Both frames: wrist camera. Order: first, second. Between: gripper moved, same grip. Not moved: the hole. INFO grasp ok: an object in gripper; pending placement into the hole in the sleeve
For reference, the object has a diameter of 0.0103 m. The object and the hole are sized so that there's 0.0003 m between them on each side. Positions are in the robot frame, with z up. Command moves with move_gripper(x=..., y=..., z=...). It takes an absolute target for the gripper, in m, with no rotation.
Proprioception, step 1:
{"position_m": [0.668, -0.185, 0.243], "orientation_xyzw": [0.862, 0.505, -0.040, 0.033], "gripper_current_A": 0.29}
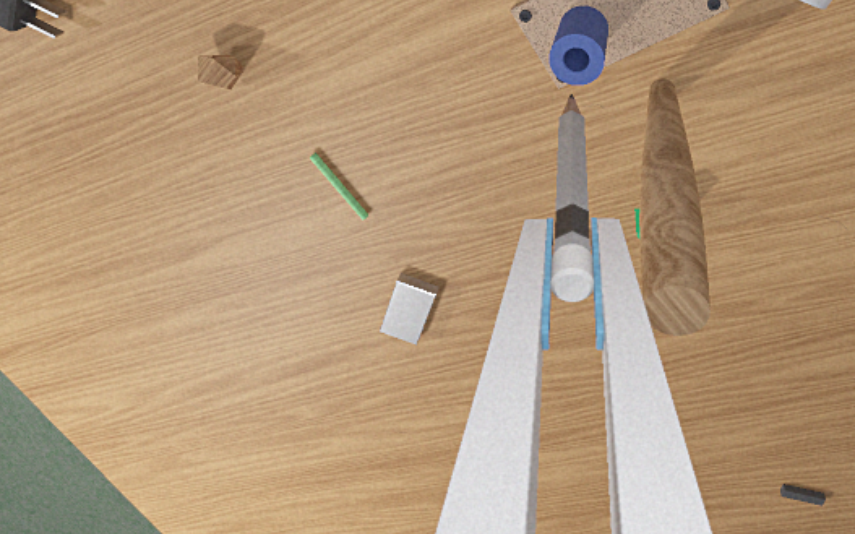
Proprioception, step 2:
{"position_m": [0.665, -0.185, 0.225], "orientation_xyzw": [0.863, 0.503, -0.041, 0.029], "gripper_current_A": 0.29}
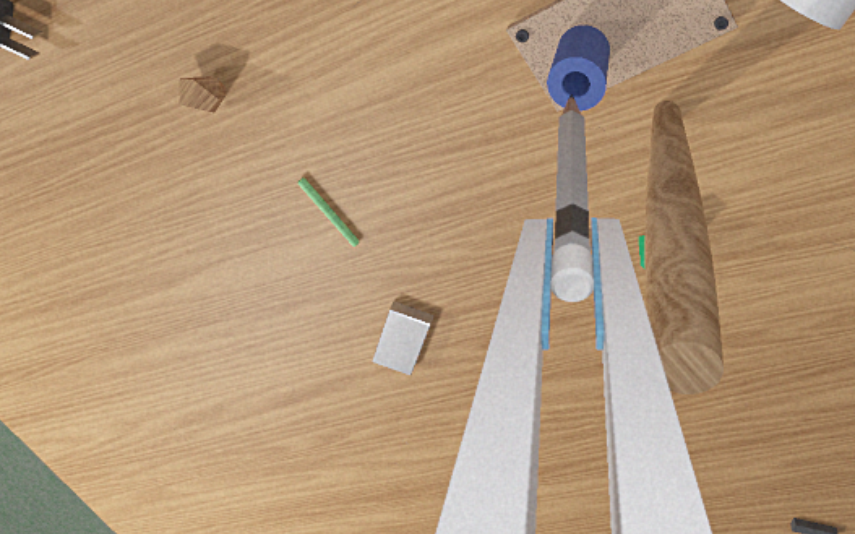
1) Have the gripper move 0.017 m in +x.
move_gripper(x=0.682, y=-0.185, z=0.225)
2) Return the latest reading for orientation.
[0.863, 0.503, -0.041, 0.029]
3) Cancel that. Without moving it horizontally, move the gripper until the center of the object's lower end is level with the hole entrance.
move_gripper(x=0.665, y=-0.185, z=0.218)
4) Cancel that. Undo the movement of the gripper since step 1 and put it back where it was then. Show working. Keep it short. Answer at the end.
Now at [0.665, -0.185, 0.225]
Move by [0.003, 0.000, 0.018]
x: 0.665 + 0.003 = 0.668
y: -0.185 + 0.000 = -0.185
z: 0.225 + 0.018 = 0.243
Answer: move_gripper(x=0.668, y=-0.185, z=0.243)
